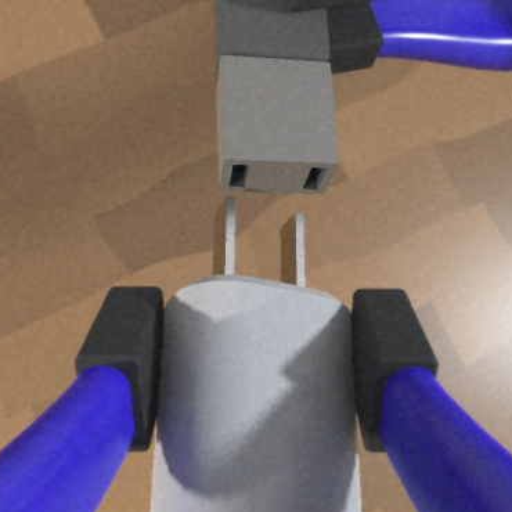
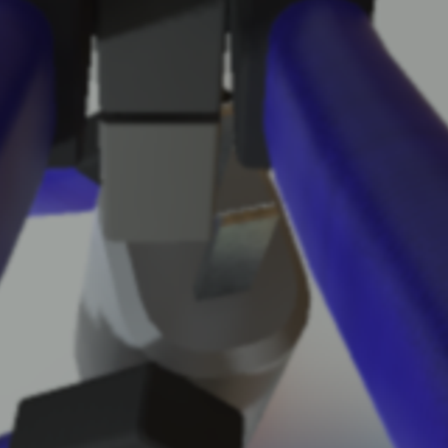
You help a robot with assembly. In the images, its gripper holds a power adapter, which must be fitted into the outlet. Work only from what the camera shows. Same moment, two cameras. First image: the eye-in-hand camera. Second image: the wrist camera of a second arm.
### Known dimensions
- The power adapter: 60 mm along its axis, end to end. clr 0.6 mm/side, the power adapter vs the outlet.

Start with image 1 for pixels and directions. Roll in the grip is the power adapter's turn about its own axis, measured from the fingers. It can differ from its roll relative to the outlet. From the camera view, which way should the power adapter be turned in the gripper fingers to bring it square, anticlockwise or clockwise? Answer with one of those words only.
anticlockwise

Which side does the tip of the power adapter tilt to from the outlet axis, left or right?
Right

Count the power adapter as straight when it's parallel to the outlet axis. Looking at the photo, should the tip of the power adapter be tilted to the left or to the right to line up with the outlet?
To the left.

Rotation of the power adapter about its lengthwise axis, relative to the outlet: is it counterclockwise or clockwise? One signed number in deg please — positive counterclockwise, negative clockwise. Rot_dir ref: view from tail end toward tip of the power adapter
-15.3

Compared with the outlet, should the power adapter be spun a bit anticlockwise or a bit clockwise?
anticlockwise

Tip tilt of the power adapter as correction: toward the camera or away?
As correction, the tip should be tilted 7.2° toward the camera.

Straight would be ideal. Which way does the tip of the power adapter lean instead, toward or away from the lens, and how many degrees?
Away from the lens, 7.2°

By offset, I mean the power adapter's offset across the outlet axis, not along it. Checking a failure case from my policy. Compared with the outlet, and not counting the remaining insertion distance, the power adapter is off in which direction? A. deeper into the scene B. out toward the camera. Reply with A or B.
A

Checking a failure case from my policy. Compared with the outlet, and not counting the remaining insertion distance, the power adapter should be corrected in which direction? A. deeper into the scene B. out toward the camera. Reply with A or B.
B

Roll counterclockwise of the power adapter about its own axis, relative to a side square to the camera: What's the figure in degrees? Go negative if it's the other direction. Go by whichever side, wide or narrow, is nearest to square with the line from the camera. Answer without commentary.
-22.8
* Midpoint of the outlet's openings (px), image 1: (277, 177)
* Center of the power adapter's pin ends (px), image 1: (259, 211)
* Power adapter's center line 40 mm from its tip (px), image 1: (257, 438)
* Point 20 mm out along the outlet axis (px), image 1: (283, 292)
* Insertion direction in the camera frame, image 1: [-0.05, -0.97, 0.24]
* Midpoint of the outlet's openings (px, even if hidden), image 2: (159, 161)
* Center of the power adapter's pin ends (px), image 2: (230, 159)
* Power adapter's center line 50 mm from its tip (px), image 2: (169, 355)
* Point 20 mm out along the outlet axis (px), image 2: (158, 264)
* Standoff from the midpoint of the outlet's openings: 2.8 mm
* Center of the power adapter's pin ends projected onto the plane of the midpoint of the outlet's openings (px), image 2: (231, 144)
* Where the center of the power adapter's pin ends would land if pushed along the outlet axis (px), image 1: (258, 197)

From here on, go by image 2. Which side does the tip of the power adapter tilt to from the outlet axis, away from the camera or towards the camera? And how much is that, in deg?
Towards, 3.4 degrees

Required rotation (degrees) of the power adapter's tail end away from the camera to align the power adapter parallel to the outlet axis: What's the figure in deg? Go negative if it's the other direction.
-3.4
